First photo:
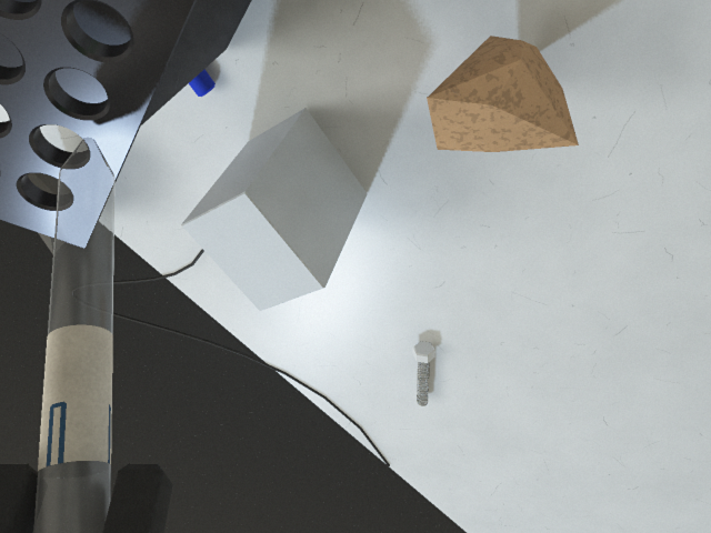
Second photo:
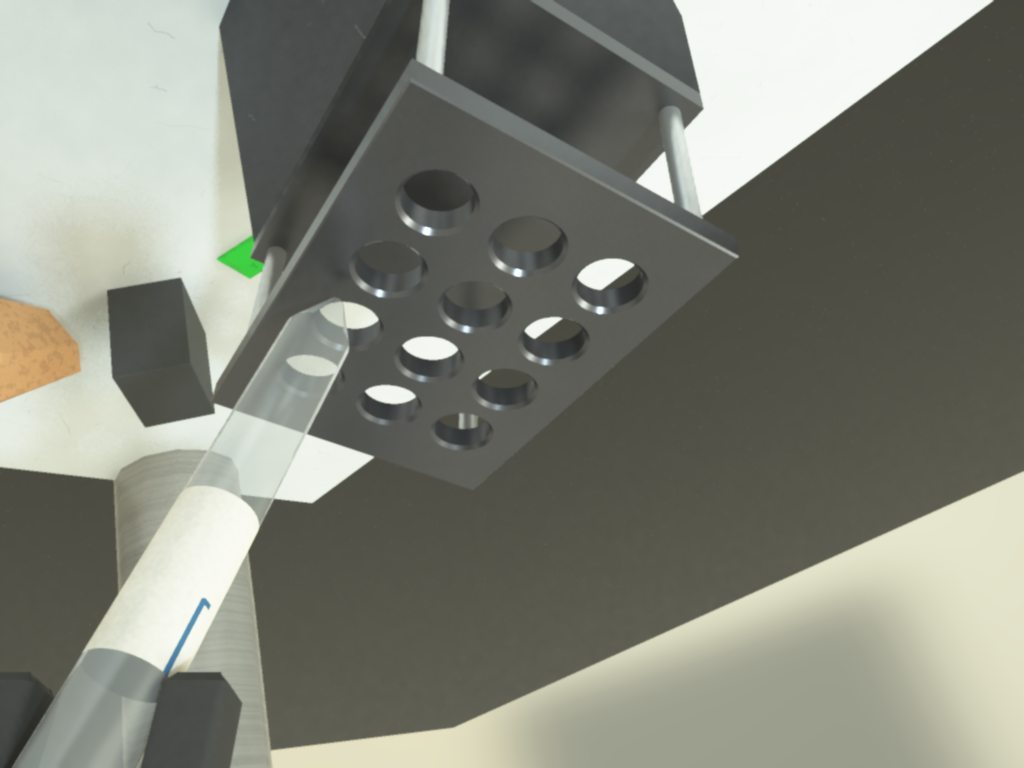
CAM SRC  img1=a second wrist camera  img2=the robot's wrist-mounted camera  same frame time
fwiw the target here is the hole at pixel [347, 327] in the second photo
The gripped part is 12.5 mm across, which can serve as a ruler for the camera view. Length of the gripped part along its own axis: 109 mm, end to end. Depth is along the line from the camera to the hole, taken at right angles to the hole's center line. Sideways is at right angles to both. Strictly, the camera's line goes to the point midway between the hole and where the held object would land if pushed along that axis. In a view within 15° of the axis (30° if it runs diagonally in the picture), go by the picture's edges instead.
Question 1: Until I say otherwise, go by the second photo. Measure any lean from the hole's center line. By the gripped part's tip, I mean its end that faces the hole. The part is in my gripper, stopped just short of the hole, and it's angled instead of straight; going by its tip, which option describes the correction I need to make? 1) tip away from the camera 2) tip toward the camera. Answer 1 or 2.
2

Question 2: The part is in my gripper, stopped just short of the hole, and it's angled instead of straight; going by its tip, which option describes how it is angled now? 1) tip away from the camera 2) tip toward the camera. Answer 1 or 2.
1

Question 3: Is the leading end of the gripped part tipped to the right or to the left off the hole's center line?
Right

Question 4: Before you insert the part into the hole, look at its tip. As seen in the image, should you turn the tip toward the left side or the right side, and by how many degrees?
The left side, 12.5 degrees

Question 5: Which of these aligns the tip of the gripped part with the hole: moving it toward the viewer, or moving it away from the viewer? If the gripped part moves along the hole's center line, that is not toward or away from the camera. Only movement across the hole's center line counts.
Away
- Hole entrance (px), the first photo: (77, 94)
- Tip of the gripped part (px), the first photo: (88, 141)
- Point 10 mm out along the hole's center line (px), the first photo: (64, 120)
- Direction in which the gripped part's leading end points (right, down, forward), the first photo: [-0.18, -0.86, 0.48]
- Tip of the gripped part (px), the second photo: (336, 304)
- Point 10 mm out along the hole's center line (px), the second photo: (341, 364)
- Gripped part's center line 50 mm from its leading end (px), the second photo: (230, 493)
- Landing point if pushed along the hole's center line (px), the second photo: (338, 289)
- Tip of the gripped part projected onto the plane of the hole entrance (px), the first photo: (93, 131)

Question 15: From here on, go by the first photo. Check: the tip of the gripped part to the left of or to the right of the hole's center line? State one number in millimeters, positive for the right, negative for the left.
7
